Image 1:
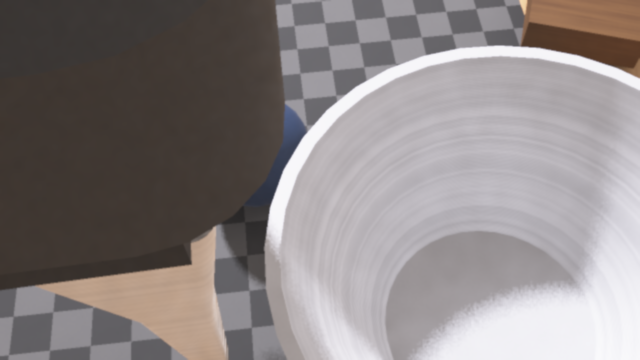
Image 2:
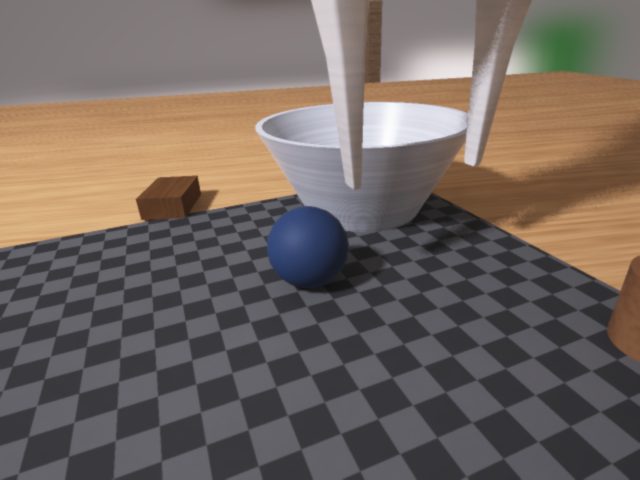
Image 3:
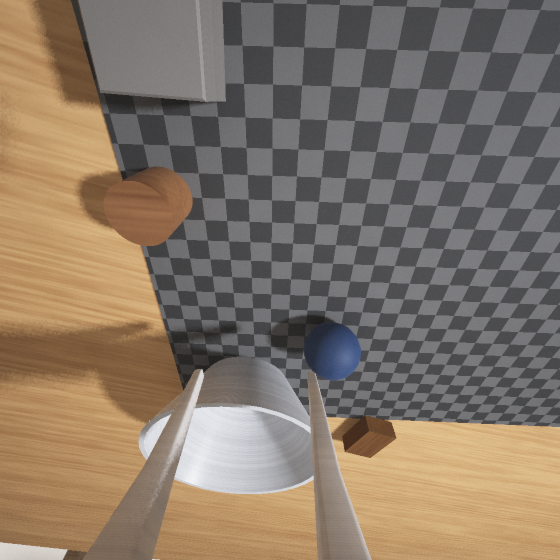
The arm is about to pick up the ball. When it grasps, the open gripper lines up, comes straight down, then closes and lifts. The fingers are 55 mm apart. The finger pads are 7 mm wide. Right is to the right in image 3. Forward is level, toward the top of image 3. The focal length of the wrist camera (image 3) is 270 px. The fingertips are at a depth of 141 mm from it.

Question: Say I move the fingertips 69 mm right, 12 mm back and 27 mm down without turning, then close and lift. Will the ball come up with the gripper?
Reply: No.

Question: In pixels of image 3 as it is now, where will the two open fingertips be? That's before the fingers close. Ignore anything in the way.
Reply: (325, 352) and (414, 354)

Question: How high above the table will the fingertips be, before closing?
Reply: 20 mm
